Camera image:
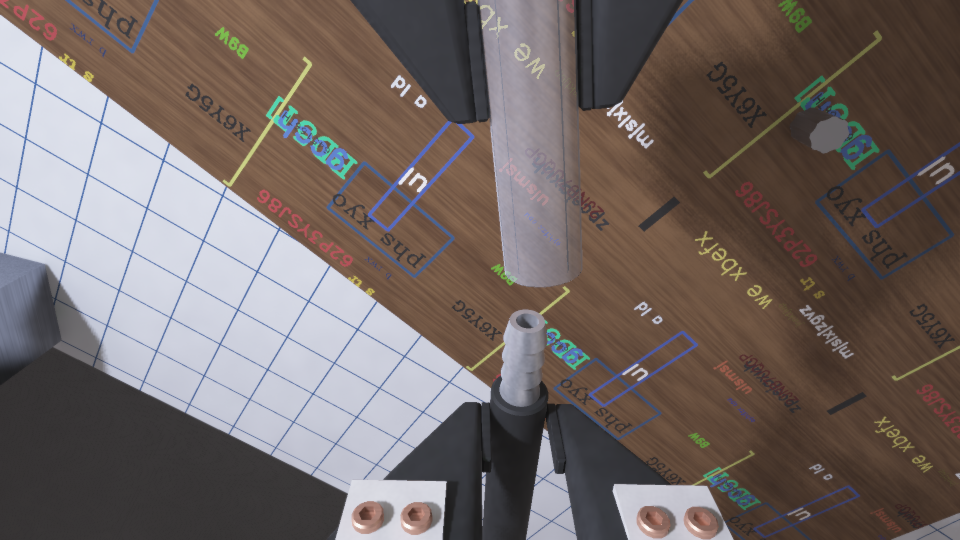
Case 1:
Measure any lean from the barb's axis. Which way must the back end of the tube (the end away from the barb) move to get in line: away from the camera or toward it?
Toward it
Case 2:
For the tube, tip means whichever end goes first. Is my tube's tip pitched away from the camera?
No.
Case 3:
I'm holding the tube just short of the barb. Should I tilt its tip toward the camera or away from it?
Away from the camera.
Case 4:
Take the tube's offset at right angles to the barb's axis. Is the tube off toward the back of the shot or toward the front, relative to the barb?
Toward the back
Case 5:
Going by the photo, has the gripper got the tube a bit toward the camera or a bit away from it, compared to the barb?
A bit away from the camera, 1.5 mm.
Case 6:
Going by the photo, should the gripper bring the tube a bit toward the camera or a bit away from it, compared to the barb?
A bit toward the camera, 1.5 mm.
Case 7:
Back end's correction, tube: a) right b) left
a
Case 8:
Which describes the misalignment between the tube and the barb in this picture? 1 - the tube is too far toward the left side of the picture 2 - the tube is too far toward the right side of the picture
2
